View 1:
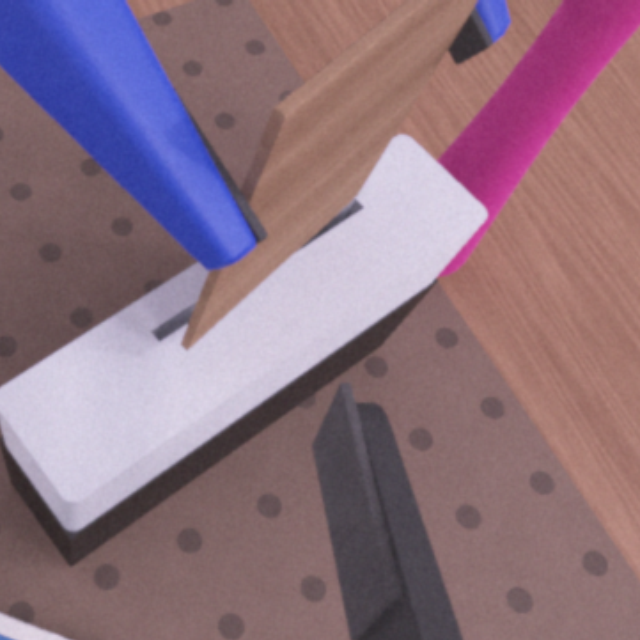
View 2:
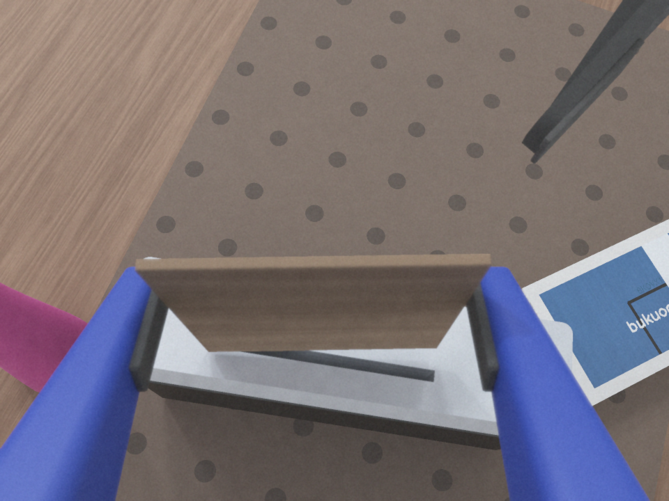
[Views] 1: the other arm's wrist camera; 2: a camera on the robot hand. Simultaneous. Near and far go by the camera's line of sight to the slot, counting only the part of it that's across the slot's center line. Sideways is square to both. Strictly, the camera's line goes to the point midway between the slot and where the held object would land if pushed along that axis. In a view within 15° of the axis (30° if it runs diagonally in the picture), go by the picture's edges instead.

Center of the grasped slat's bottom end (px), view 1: x=273, y=266
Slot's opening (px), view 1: x=261, y=267
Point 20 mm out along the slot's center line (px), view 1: x=285, y=213
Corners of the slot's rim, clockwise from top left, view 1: x=150, y=331, x=355, y=198, x=365, y=207, x=159, y=342
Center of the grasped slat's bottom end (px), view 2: x=322, y=346
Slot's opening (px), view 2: x=321, y=358
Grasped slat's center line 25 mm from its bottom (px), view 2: x=320, y=322
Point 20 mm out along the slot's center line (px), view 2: x=324, y=342
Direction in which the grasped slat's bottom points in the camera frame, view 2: [0.00, 0.35, 0.94]
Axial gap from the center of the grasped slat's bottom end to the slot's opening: 3.4 mm
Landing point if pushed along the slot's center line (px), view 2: x=322, y=349
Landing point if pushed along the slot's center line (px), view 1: x=269, y=274
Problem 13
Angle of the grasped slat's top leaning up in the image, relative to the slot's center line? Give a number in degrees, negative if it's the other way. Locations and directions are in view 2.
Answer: +0.7
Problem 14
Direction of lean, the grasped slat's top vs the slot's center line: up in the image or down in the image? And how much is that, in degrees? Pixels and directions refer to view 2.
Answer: 0.7 degrees up
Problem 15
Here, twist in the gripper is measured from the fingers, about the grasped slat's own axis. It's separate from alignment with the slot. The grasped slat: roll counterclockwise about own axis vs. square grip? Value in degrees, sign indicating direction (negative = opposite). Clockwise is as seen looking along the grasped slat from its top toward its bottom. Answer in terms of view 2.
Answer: +0.9
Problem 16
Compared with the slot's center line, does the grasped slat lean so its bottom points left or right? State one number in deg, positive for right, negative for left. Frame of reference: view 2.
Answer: +3.5
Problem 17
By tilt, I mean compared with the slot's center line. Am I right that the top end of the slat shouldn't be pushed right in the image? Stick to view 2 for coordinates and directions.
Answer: No
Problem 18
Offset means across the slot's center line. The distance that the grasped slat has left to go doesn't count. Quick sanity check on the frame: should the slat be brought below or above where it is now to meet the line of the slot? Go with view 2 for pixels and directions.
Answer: Below
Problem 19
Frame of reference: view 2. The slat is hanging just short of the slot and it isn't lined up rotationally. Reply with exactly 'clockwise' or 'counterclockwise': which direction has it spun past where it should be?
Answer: counterclockwise
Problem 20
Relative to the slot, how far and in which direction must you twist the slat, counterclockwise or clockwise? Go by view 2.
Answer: Twist it 9.3° clockwise.
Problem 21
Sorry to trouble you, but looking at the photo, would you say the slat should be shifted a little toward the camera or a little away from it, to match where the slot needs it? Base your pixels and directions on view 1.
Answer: away
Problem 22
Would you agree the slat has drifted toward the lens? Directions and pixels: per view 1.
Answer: Yes
